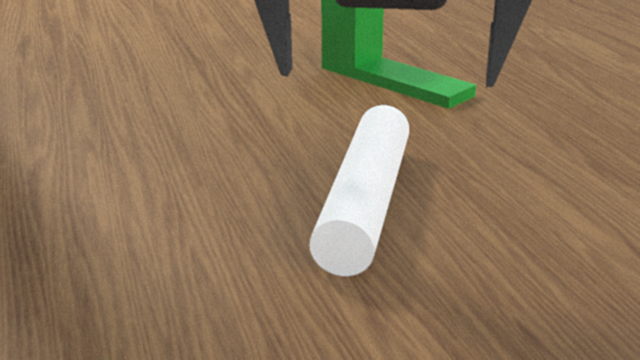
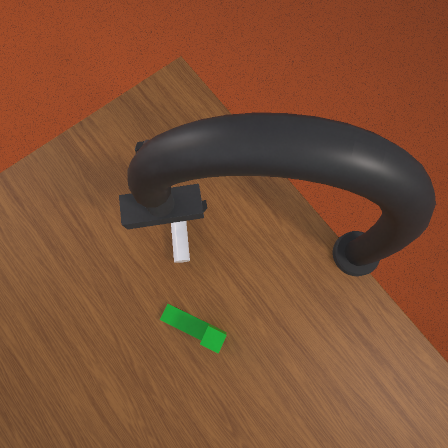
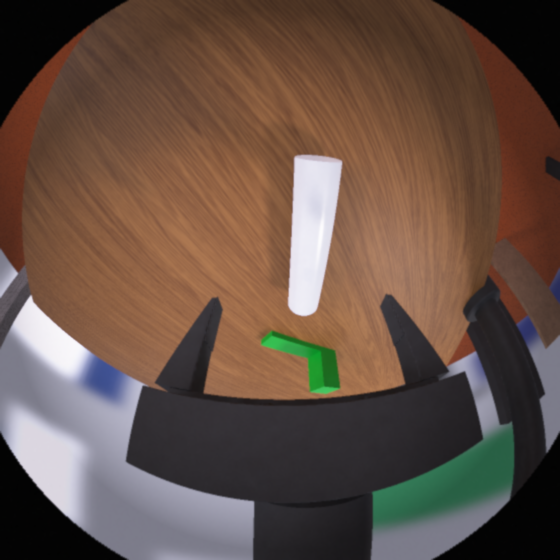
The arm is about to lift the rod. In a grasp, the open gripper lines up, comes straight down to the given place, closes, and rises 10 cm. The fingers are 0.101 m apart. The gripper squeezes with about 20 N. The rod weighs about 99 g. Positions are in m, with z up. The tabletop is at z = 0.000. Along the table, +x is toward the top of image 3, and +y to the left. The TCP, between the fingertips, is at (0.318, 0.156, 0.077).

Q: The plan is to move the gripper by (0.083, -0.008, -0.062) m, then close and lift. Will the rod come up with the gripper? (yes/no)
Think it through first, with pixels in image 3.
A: Open fingertips: (237, 143) and (386, 148)
Their height above the table: 0.015 m
Way in: clear.
Between the pads: nothing. They close 0.006 m to the side of it.
Answer: no
